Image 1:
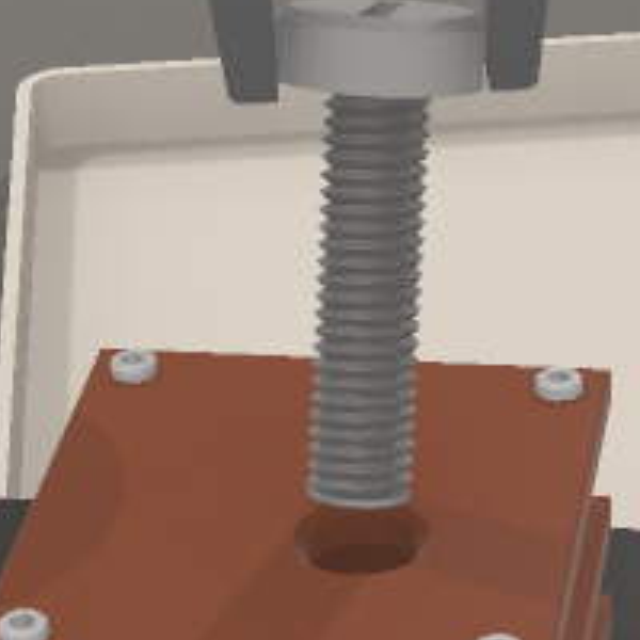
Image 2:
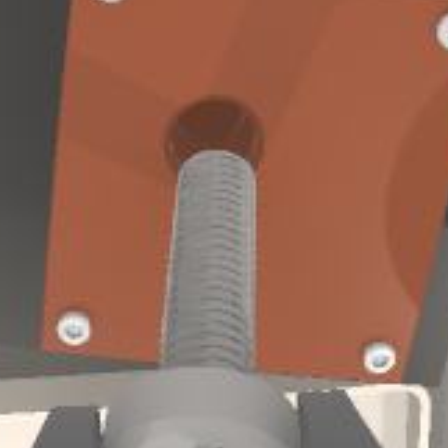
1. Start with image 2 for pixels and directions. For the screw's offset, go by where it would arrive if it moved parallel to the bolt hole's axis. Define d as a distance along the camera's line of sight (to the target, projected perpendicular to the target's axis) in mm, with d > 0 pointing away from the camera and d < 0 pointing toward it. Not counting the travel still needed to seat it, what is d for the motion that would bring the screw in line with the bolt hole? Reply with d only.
-4.9

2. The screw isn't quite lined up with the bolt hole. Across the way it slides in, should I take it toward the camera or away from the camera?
toward

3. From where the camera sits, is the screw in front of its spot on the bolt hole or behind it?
behind

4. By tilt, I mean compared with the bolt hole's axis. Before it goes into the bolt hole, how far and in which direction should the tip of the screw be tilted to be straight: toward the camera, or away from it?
17° away from the camera

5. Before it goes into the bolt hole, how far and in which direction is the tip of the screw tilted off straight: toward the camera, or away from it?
17° toward the camera

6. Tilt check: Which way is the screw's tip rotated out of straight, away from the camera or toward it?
The tip is rotated 17° toward the camera.

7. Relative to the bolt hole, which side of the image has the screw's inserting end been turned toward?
Right
